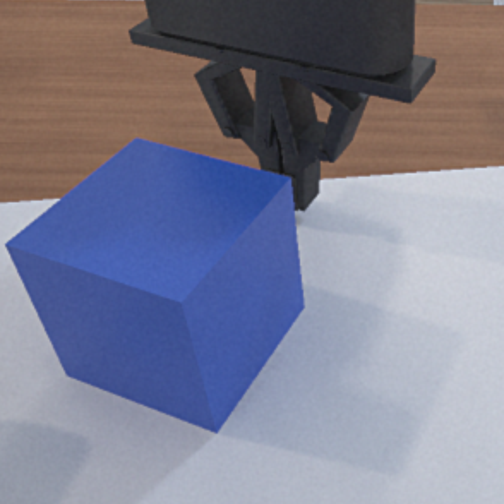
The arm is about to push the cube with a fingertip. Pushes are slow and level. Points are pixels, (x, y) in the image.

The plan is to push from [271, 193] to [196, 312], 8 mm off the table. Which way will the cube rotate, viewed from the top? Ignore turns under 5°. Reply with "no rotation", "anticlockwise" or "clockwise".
no rotation
